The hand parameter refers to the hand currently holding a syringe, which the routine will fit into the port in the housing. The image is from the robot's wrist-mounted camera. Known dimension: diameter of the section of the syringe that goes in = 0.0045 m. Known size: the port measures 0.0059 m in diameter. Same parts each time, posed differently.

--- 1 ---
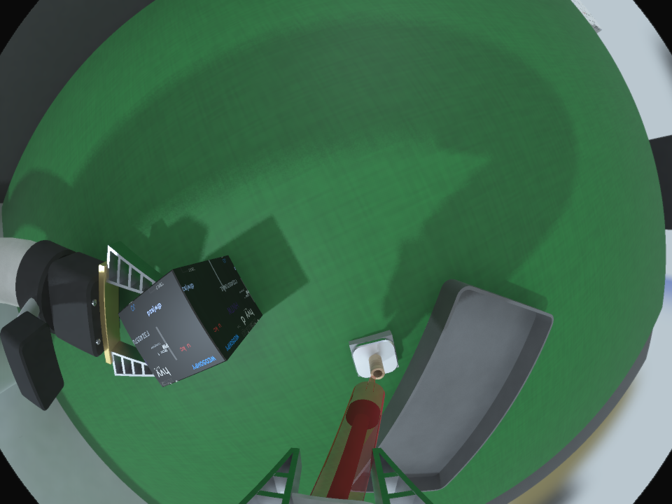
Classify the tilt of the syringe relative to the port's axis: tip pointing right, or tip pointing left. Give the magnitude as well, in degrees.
Right, 12 degrees
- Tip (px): [372, 377]
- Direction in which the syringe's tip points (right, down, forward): [0.26, -0.07, 0.96]

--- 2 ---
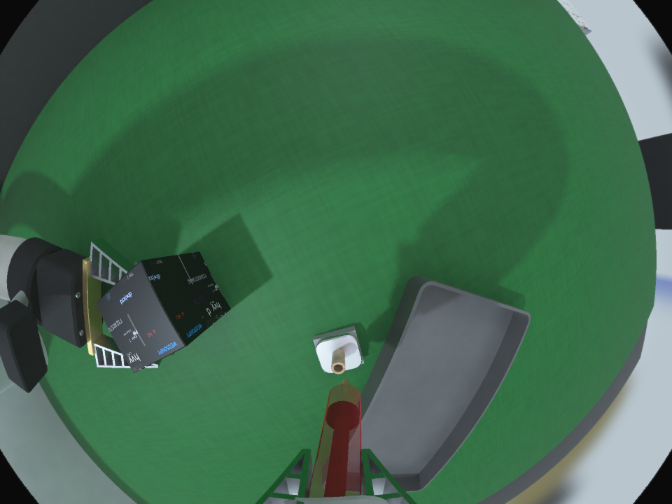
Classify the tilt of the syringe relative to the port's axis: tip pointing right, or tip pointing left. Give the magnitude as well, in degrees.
Right, 3 degrees
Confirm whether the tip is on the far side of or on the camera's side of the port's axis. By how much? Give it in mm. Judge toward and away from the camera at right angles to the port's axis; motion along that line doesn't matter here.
Far side, 6.5 mm
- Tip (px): [346, 381]
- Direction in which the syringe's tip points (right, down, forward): [0.08, -0.03, 1.00]

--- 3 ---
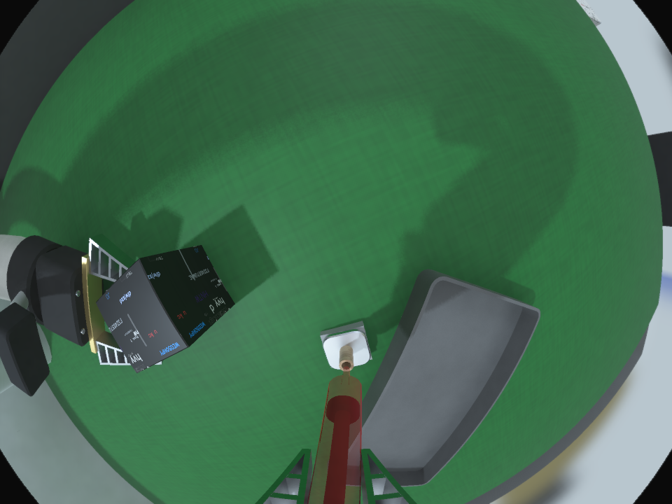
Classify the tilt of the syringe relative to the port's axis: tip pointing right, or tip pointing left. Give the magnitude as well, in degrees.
Right, 3 degrees
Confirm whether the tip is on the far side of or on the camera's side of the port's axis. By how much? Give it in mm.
Far side, 0.4 mm
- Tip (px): [346, 368]
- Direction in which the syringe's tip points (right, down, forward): [0.08, -0.18, 0.98]

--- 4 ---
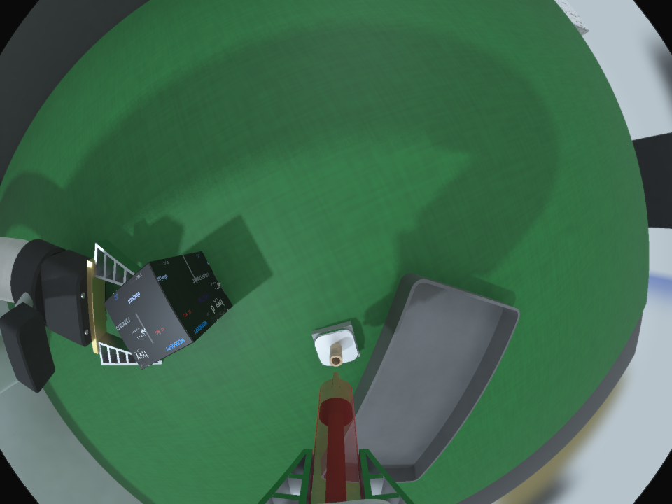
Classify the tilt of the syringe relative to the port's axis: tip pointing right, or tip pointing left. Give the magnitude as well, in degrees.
0 degrees
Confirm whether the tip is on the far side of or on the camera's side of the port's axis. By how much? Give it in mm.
0.0 mm
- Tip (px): [336, 374]
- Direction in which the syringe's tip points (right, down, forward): [0.00, -0.11, 0.99]

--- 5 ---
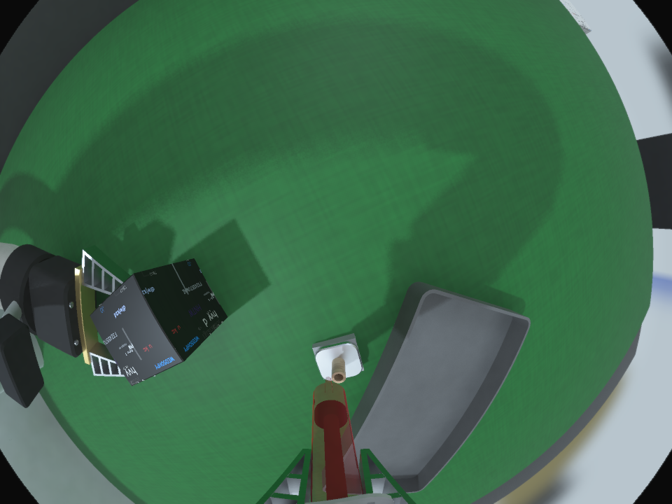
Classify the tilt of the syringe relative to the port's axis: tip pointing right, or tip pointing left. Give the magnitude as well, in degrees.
Left, 3 degrees
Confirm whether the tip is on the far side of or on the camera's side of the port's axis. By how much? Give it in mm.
Far side, 0.3 mm
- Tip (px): [328, 379]
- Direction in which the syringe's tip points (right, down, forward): [-0.06, -0.05, 1.00]

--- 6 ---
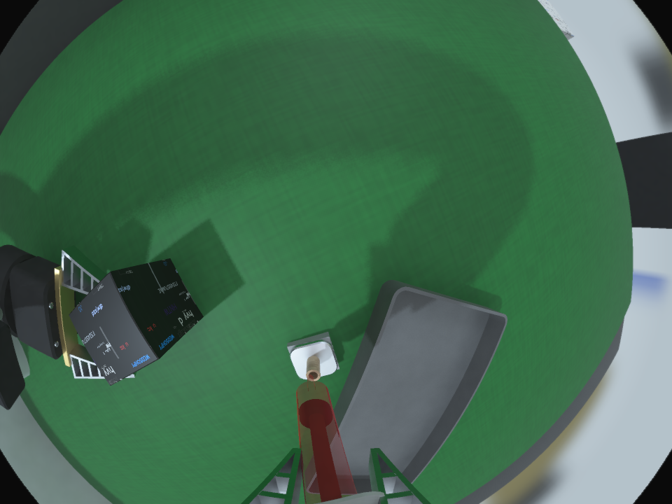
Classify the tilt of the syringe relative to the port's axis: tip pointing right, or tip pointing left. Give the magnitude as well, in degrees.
Left, 5 degrees
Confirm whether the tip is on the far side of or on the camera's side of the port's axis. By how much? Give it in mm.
Camera's side, 0.5 mm
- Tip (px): [310, 376]
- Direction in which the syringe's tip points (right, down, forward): [-0.17, -0.08, 0.98]
